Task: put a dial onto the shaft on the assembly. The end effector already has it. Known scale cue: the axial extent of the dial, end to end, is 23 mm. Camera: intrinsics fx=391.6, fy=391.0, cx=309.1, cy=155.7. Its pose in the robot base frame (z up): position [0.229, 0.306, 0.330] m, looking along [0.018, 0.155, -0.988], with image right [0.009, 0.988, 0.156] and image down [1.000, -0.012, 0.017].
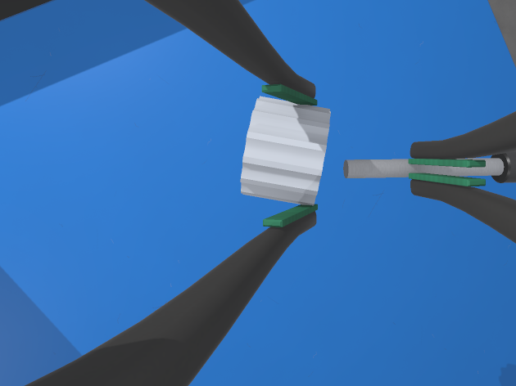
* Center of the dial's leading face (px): (321, 157)
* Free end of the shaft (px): (345, 169)
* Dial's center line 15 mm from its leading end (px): (275, 149)
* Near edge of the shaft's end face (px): (348, 169)
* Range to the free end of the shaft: 13.0 cm
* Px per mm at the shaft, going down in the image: 3.0
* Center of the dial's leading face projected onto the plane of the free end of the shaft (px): (345, 157)

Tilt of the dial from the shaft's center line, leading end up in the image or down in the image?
Down

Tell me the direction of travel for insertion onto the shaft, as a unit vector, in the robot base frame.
[0.00, 1.00, -0.03]

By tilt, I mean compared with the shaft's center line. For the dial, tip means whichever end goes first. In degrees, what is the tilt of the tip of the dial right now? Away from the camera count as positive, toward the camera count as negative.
-8°

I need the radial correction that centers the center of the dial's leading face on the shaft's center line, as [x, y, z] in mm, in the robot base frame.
[3.8, 0.0, 0.1]

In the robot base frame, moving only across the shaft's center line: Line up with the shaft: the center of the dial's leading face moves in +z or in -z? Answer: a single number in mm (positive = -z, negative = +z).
0

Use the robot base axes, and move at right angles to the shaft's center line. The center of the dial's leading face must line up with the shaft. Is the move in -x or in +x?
+x
